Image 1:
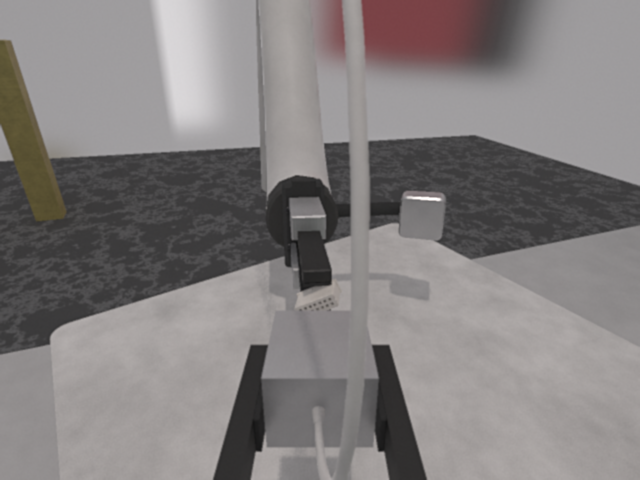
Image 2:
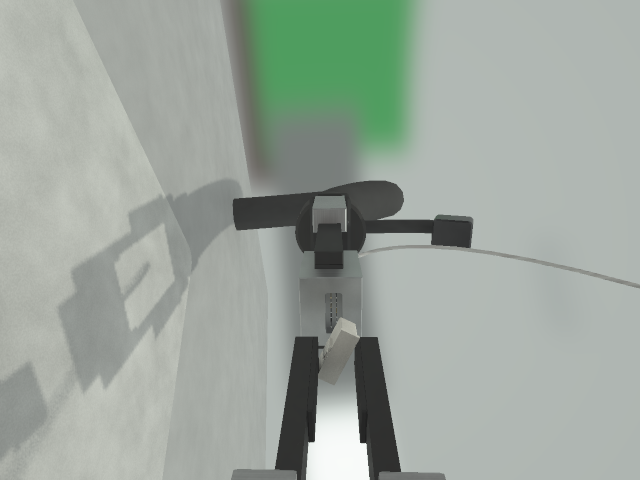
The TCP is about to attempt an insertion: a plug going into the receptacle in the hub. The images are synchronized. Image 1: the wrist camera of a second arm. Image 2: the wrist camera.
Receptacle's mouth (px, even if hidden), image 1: (318, 337)
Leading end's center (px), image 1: (316, 307)
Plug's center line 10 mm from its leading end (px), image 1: (318, 297)
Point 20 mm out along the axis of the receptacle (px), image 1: (318, 314)
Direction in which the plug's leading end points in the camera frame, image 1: [-0.10, 0.37, -0.92]
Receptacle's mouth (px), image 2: (333, 313)
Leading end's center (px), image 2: (337, 341)
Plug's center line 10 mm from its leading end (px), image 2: (337, 351)
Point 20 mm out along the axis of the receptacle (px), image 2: (334, 333)
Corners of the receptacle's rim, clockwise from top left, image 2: (325, 293), (342, 293), (342, 333), (325, 333)
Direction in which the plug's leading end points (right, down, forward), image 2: [0.03, -0.19, 0.98]
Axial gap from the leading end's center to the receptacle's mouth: 24.7 mm
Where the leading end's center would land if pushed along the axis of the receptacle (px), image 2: (336, 316)
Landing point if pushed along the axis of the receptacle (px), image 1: (315, 334)
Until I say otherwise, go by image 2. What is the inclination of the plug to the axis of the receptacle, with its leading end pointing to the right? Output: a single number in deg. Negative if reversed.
-0.4
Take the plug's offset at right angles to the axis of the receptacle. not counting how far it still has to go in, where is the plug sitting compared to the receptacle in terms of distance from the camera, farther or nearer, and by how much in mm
farther, 1.5 mm
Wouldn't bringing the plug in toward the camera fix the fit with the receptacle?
Yes
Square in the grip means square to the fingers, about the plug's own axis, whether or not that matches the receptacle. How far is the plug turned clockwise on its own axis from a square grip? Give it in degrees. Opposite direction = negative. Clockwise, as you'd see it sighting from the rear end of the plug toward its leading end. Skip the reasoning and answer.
26.4
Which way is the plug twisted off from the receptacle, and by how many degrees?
Clockwise, 26.5°
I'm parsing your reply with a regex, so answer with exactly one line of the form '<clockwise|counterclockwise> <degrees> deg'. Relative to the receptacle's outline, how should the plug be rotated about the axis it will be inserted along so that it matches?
counterclockwise 26.5 deg
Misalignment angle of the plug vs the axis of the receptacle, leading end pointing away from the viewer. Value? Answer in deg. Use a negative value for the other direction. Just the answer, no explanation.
6.0
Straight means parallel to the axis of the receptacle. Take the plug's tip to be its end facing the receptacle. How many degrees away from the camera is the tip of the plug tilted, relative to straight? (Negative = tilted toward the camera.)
6.0°
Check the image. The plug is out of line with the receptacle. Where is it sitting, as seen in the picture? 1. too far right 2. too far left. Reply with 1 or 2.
1
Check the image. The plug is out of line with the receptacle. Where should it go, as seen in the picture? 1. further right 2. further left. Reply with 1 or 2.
2
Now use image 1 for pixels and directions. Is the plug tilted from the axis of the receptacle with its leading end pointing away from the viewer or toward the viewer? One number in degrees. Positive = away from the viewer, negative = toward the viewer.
0.4
